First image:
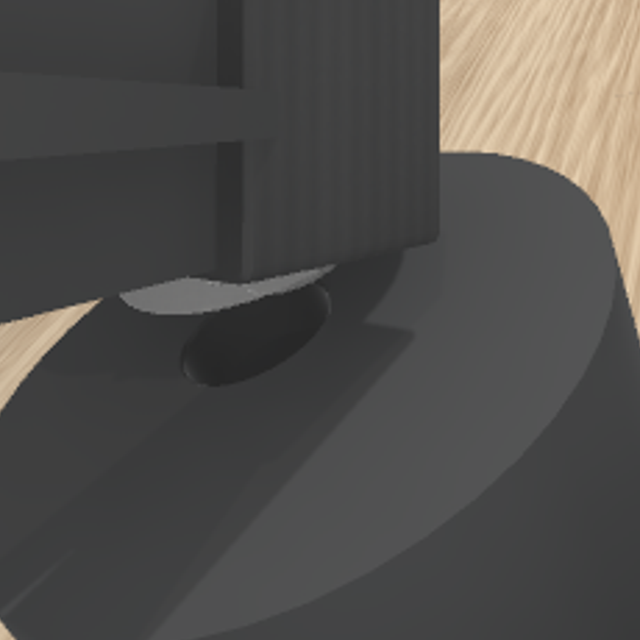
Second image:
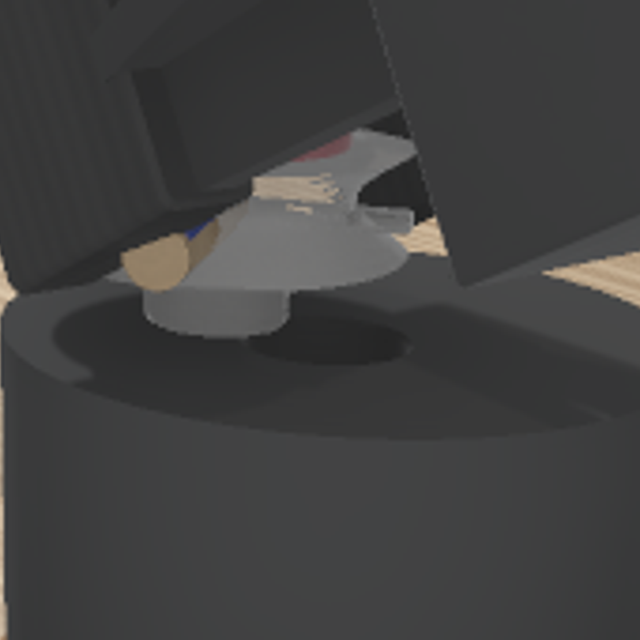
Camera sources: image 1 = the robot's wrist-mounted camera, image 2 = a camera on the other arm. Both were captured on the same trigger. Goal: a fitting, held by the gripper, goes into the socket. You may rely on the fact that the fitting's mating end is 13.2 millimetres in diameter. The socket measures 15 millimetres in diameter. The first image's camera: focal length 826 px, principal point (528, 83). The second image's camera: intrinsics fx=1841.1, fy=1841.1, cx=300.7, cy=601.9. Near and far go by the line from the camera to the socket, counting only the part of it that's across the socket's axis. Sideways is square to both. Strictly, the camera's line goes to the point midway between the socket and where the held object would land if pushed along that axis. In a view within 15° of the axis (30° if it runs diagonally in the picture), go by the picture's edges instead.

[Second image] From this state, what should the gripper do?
Move the fitting 10.0 mm right and 4.9 mm to the near side. Then slide it straight in.

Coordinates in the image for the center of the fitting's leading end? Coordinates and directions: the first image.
(298, 257)

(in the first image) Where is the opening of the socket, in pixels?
(256, 327)

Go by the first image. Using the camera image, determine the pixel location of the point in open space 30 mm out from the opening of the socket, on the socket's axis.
(122, 61)

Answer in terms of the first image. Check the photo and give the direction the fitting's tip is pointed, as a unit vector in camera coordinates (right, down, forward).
[0.26, 0.88, 0.39]

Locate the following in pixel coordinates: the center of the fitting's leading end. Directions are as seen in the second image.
(216, 317)

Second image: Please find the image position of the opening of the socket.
(325, 339)

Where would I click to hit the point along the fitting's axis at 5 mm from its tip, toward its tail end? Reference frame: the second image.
(217, 264)

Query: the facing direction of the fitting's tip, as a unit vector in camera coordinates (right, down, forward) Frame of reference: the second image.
[-0.05, 0.91, 0.41]

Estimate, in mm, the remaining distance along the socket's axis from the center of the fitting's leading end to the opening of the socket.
0.2 mm

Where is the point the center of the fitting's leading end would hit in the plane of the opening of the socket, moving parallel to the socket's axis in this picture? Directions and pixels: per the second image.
(216, 319)

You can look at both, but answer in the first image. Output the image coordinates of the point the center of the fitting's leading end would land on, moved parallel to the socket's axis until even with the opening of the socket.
(298, 258)
